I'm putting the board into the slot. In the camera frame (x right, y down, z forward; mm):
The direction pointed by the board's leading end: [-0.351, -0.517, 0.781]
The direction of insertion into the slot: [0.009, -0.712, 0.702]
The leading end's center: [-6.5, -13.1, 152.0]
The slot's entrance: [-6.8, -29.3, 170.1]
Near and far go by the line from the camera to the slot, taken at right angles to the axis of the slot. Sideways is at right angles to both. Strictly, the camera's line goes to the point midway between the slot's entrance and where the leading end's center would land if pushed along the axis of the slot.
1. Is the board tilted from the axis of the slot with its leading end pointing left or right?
Left
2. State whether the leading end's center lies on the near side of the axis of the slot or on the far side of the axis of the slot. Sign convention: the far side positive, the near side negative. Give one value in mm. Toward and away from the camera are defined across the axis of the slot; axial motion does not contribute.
-1.5
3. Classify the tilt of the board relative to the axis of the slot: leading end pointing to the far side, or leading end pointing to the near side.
Far side
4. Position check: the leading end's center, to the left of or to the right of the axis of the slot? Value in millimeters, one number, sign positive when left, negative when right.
-0.4
